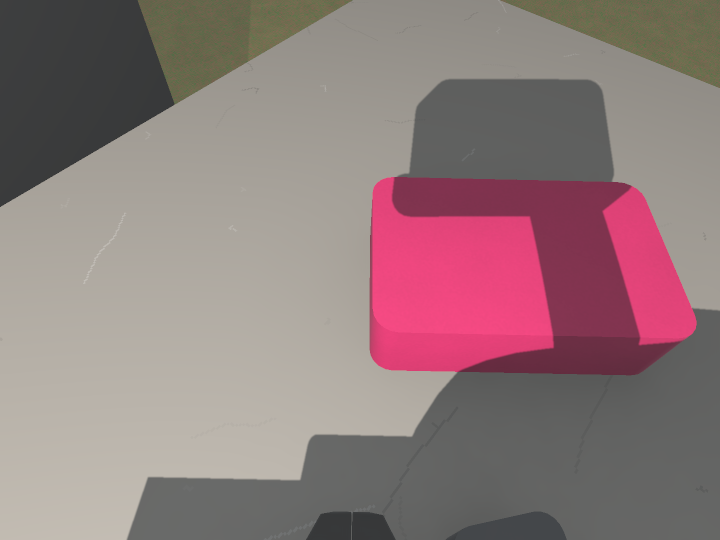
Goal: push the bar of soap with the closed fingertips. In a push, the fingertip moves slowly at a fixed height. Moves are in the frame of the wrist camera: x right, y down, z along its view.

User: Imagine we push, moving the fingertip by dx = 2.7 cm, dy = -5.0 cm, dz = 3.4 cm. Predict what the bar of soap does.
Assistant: It slides, and turns clockwise by about 15° (seen from above).
